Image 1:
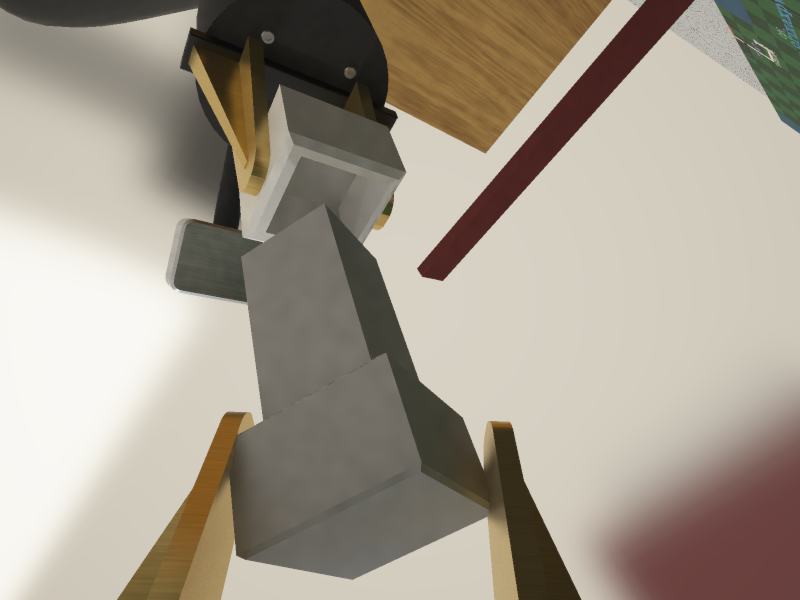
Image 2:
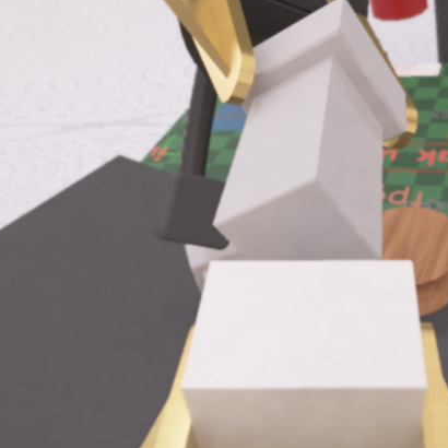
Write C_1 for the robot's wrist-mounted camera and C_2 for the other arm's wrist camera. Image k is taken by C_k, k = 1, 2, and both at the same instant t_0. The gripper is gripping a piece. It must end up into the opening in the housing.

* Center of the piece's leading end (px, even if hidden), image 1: (311, 256)
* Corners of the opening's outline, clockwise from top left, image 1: (301, 156), (389, 185), (349, 253), (265, 232)
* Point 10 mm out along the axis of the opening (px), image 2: (320, 284)
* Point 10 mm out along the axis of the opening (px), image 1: (332, 229)

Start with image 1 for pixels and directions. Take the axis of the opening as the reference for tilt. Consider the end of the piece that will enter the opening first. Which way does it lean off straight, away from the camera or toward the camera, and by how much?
Toward the camera, 2°

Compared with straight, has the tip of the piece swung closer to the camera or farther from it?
closer

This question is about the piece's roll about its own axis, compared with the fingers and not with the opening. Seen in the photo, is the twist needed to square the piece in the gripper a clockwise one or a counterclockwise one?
It's a clockwise twist.

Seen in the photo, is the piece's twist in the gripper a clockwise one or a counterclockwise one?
It's a counterclockwise twist.
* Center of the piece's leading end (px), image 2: (298, 243)

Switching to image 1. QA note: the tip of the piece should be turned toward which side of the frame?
Right

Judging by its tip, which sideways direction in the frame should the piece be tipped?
Right
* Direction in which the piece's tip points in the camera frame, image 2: [-0.04, 0.63, -0.78]
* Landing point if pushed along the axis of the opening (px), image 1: (304, 219)
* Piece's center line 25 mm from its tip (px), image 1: (327, 322)
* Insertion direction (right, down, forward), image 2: [0.01, 0.63, -0.78]
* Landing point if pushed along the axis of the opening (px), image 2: (293, 301)

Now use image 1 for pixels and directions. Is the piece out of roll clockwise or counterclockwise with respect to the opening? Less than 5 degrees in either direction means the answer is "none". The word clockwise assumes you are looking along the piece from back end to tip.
Clockwise

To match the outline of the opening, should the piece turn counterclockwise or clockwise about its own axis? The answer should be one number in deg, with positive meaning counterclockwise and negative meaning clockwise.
32

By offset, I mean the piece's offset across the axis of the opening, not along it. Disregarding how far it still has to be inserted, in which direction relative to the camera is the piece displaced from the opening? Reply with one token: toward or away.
away

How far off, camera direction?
2 mm too far from the camera.
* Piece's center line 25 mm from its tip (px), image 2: (308, 176)
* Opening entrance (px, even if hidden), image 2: (318, 320)
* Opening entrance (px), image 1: (327, 209)
